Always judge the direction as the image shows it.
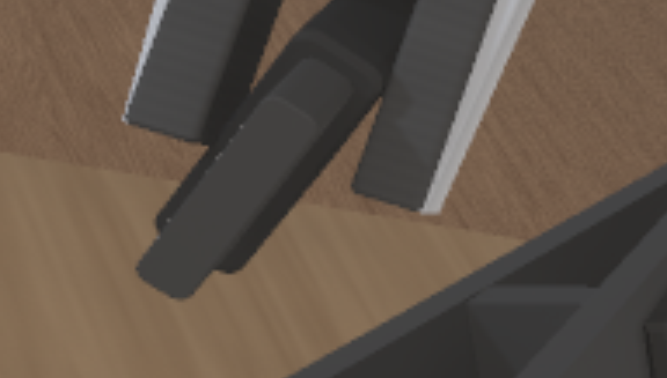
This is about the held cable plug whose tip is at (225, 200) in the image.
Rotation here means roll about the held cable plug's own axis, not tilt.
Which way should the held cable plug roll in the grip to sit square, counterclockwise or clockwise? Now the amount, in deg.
19 degrees counterclockwise
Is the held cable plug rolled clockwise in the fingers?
yes
